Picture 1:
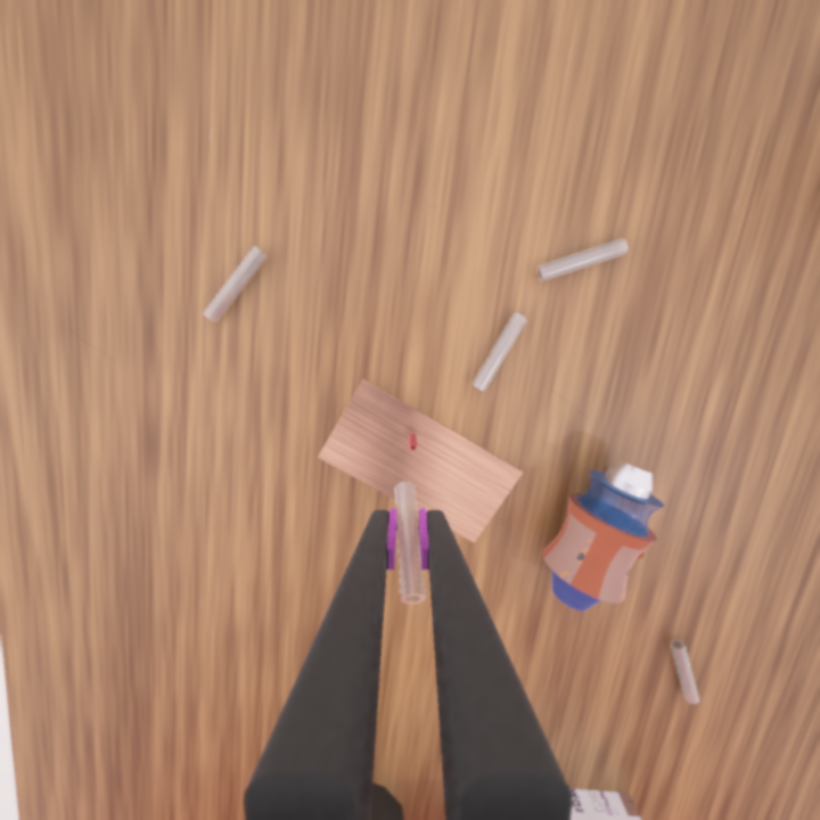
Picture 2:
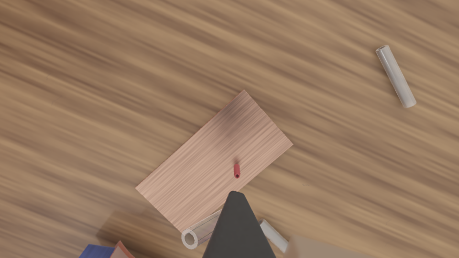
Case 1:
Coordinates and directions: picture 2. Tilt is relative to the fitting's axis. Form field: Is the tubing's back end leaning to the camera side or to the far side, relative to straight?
The back end leans 8° to the camera side.

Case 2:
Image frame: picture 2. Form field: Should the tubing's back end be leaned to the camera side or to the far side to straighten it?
The back end should be leaned 8° to the far side.

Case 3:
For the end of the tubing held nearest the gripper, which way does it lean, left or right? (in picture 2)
left

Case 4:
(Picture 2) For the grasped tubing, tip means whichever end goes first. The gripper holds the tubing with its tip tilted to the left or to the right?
The tip is tilted to the right.

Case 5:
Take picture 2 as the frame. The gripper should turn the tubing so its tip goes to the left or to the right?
So the tip goes to the left.

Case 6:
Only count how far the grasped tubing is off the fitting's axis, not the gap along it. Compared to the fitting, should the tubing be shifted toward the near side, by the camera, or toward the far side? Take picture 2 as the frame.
Toward the far side, 3.4 mm.

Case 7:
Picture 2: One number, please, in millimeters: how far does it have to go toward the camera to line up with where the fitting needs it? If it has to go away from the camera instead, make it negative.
-3.4 mm

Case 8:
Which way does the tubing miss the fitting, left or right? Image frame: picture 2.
right
